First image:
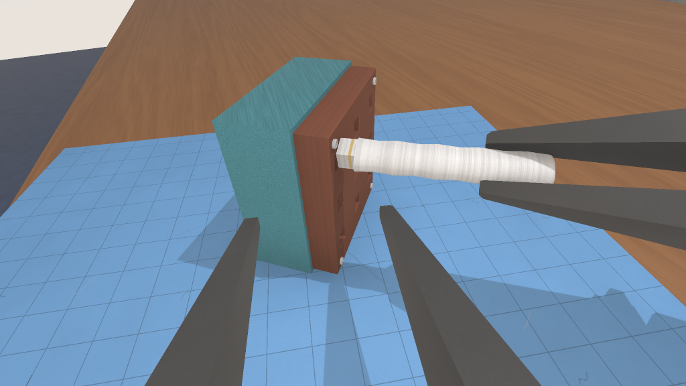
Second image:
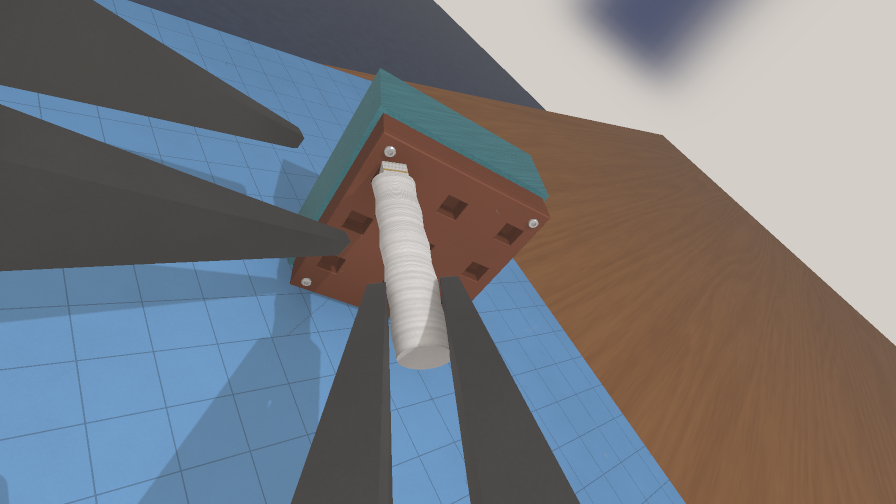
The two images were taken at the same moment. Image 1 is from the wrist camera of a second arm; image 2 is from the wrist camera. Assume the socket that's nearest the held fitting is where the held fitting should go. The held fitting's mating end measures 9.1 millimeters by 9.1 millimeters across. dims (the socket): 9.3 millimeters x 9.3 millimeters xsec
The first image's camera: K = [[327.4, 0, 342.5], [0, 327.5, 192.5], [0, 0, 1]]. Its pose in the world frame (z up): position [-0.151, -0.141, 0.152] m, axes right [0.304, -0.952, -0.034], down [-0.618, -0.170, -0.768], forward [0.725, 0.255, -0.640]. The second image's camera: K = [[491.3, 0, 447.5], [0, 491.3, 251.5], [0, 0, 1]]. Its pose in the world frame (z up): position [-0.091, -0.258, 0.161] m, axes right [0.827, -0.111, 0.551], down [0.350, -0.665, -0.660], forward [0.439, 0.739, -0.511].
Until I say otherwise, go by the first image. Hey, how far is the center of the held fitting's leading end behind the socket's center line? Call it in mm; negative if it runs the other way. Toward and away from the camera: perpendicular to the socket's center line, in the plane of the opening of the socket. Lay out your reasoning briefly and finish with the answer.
The first image: leading end at (339, 152), socket at (338, 158)
The second image: leading end at (391, 172), socket at (387, 177)
Let g be the gap along the axis, d the offset away from the first image's camera, and s the offset downward in the first image
s ≈ -2.5 mm
In the first image it looks 0.0 mm out along the axis: 0.96 g + 0.28 d = 0.0
In the second image it looks -2.0 mm out along the axis: 0.55 g + 0.76 d + 0.35 s = -2.0
Solving: g = 0.5 mm, d = -1.9 mm
Final answer: -1.9

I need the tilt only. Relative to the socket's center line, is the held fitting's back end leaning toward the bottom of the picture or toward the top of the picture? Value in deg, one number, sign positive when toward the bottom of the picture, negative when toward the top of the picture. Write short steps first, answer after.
Leading end at (339, 152)
50 mm back along its center line: (460, 163)
If it were straight, that would be at (460, 170)
The difference has a component of 6.8 px toward the top of the picture
At about 2.54 px/mm, that's 6.8 / 2.54 = 2.7 mm
Its back end leans asin(2.7 / 50) = 3° that way, so its leading end points toward the bottom of the picture
Final answer: -3

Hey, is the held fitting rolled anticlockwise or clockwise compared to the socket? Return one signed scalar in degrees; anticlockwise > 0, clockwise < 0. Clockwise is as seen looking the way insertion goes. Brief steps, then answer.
Across its leading end, its midline runs from (337, 160) to (341, 145)
Matched to the socket, that would run from (337, 158) to (341, 147)
So it's rolled about 17° anticlockwise
Final answer: +17

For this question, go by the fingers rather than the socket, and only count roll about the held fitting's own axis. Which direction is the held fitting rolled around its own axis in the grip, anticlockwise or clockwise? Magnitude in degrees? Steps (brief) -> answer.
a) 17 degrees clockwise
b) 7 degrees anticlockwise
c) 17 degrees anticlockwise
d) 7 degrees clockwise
Across its leading end, its midline runs from (337, 160) to (341, 145)
Square in the fingers, that would run from (337, 162) to (340, 143)
So it's rolled about 17° clockwise
Final answer: a
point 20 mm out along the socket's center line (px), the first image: (383, 165)
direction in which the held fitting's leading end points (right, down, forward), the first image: [-0.97, -0.11, 0.20]
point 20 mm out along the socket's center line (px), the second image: (388, 209)
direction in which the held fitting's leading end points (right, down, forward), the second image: [-0.18, -0.69, 0.70]
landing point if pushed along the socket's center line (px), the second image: (391, 171)
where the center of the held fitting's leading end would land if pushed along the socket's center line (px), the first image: (338, 152)
